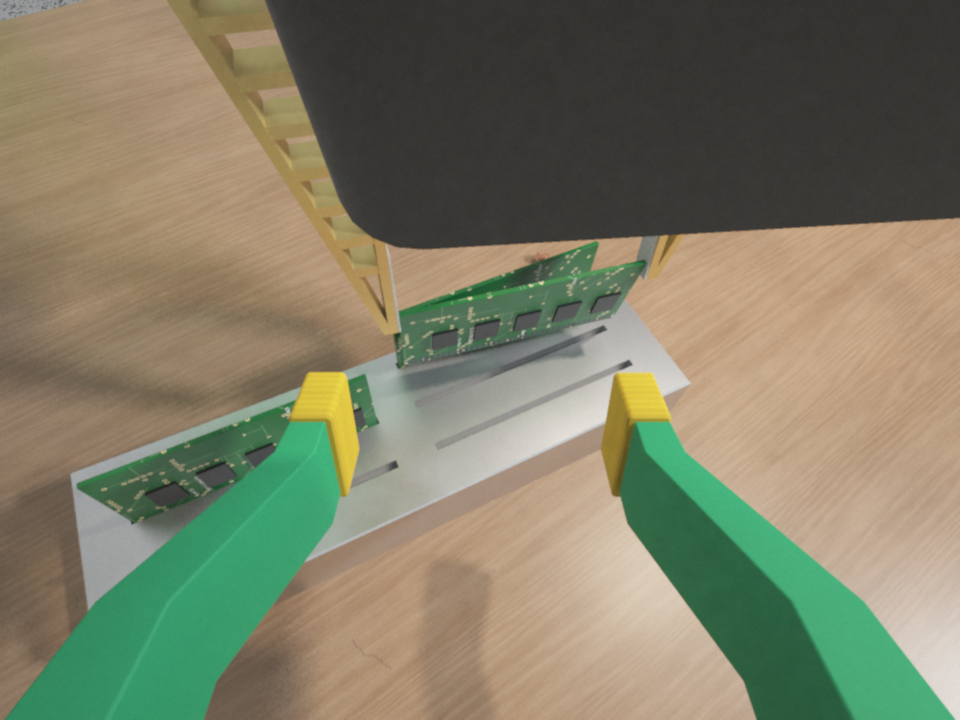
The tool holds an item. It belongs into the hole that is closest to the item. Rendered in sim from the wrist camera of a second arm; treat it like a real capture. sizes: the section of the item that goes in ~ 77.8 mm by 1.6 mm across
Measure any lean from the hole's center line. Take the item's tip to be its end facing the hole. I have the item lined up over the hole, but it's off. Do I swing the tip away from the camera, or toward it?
Toward the camera.
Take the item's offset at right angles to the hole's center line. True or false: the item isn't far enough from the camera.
False
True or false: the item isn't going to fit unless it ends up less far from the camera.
True
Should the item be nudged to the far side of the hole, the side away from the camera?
No
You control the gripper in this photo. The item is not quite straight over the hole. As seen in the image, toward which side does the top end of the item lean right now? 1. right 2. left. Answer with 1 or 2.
1
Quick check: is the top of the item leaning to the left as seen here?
No.
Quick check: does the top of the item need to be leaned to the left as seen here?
Yes.
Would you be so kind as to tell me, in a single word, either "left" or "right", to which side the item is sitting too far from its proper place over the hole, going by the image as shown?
left
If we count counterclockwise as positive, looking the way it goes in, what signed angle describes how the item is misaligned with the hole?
-10°
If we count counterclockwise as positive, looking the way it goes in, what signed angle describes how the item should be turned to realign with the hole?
10°
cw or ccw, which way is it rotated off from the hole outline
cw
